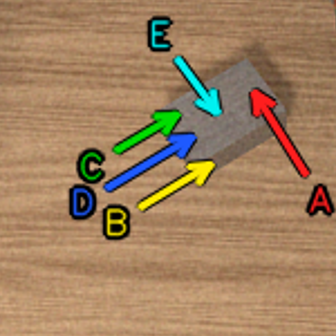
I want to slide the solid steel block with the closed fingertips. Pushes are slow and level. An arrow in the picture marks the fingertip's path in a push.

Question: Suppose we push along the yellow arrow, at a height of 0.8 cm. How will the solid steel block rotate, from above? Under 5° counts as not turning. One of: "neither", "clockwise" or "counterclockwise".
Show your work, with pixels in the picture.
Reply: The push goes from [141, 206] to [210, 165].
In the picture, it goes mostly right.
The center of mass is at [222, 119].
The push's line passes below the center of mass.
Pushing right, below the center of mass, turns it counterclockwise.
Answer: counterclockwise
